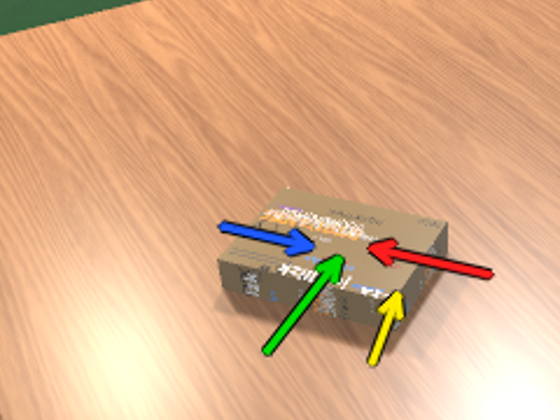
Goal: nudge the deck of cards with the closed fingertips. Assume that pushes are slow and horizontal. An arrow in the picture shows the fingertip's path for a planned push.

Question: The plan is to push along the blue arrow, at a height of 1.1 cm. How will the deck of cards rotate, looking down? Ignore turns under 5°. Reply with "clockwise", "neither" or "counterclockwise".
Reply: neither
